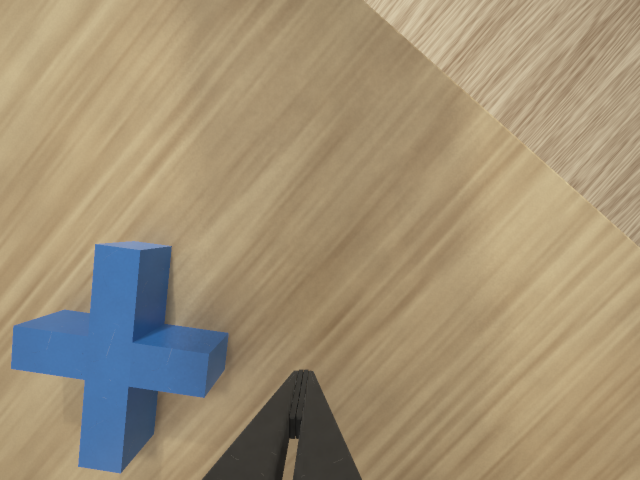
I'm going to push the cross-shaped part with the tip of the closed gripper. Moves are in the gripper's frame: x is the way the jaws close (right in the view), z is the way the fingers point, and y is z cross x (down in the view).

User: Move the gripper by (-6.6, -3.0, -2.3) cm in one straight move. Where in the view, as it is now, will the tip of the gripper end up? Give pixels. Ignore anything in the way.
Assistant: (88, 325)

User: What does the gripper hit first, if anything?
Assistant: Nothing
